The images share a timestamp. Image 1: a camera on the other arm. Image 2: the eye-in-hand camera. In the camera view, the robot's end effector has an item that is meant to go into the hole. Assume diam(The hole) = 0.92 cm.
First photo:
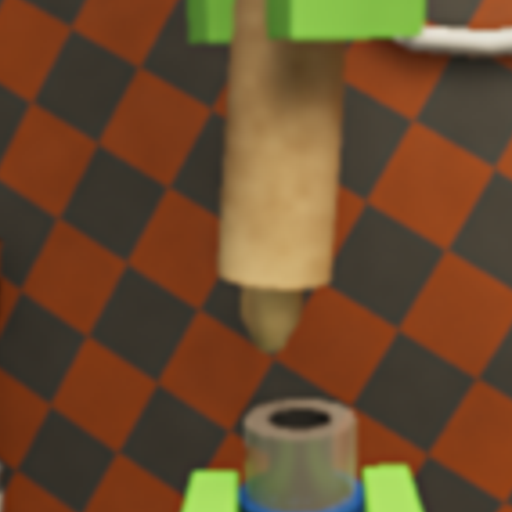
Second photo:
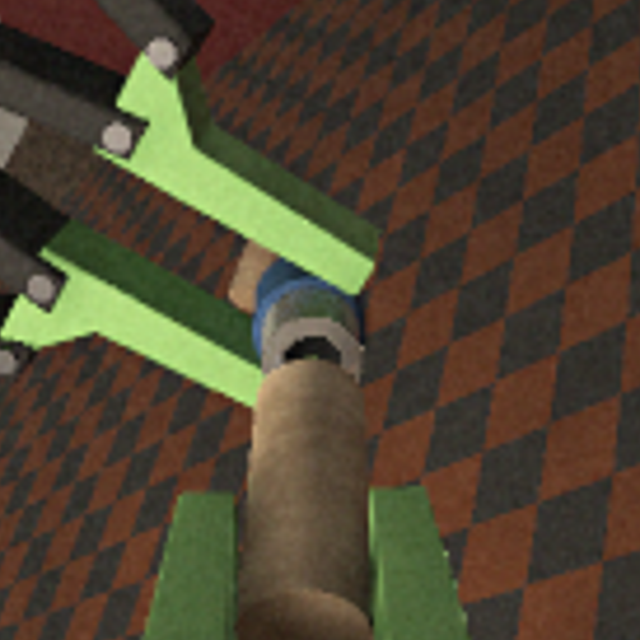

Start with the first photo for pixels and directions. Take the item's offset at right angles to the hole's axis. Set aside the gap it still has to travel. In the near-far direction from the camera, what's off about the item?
It's too near the camera.
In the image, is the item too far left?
Yes
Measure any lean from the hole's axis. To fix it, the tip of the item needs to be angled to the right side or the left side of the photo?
It needs to be angled to the right side.
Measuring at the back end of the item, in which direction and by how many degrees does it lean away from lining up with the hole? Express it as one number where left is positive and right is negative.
-5°
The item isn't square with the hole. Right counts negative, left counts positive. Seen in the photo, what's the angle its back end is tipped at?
-5°
